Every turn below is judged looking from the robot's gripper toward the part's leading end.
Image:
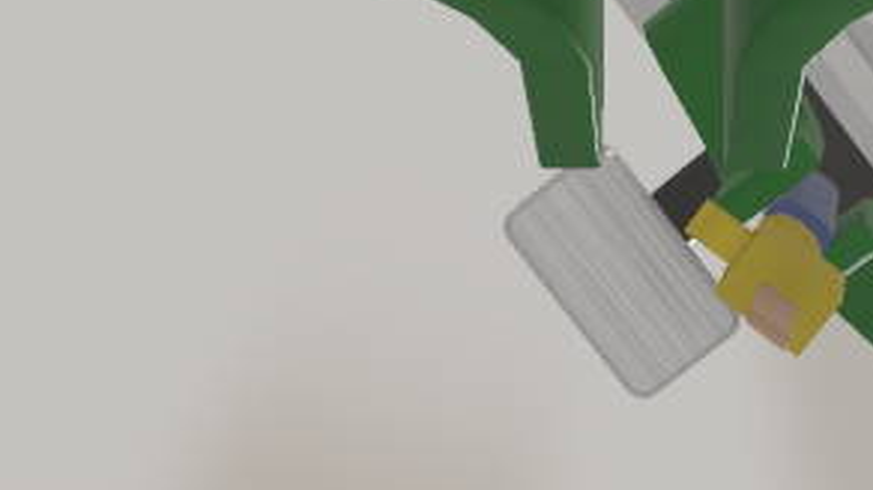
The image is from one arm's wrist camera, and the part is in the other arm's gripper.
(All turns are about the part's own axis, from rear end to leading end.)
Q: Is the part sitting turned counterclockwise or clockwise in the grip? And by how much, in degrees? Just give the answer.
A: clockwise, 15.2°
